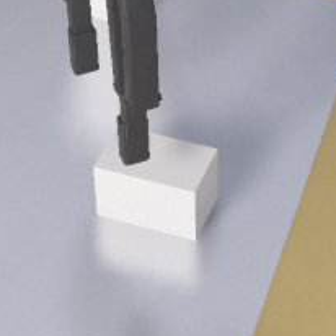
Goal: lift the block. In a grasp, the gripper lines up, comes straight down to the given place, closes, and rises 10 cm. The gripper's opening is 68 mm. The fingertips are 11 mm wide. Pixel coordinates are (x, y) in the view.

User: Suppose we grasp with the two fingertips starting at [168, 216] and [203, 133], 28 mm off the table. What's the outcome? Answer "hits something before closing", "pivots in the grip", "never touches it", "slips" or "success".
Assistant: success
